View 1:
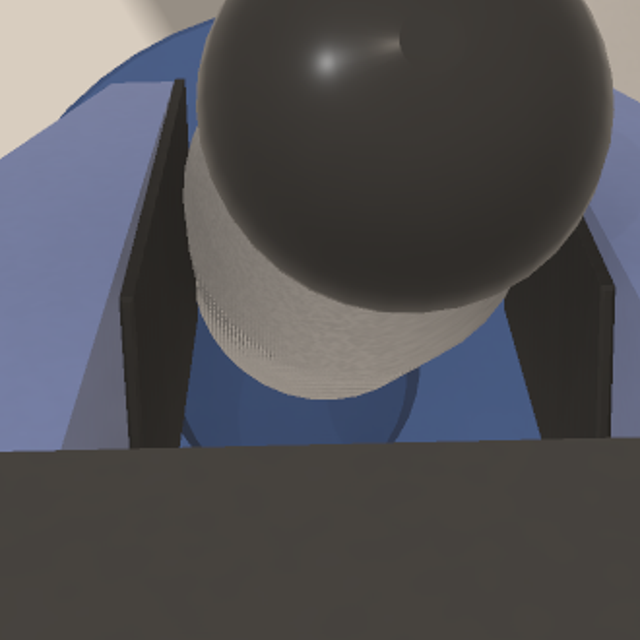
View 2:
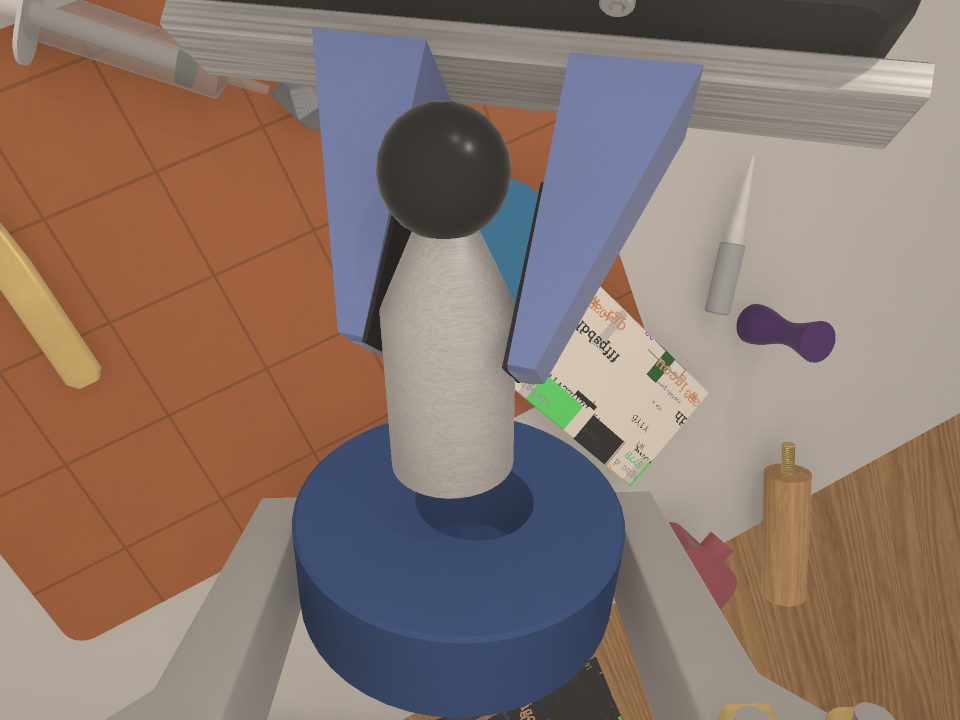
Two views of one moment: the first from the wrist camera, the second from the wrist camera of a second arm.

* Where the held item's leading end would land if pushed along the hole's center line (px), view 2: (450, 515)
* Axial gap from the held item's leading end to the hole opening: 12 mm
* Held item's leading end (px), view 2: (452, 461)
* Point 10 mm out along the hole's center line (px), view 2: (477, 455)
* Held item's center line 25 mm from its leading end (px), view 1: (352, 202)
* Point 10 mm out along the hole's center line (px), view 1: (289, 345)
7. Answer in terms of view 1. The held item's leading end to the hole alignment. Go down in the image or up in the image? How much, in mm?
6 mm down
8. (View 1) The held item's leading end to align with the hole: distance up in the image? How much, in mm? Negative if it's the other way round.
-6
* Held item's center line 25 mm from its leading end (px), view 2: (448, 331)
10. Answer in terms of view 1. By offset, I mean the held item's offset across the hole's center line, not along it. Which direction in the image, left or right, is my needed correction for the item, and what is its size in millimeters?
Left, 3 mm
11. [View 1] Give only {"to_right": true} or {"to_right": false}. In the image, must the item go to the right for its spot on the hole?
{"to_right": false}
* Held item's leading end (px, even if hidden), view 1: (323, 261)
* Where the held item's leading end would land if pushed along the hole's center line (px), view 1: (321, 282)
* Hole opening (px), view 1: (291, 355)
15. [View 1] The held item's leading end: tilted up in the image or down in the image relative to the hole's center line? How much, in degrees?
0.1° up
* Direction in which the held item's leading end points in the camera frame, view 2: [0.01, 0.88, 0.47]
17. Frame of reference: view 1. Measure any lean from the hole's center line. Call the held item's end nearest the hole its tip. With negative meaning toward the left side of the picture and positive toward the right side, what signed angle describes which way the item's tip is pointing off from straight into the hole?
-3.4°
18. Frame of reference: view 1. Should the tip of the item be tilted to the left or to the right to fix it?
The tip should be tilted to the right.
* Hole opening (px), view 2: (474, 498)
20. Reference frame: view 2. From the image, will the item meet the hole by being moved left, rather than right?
No
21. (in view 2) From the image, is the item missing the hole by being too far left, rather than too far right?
Yes
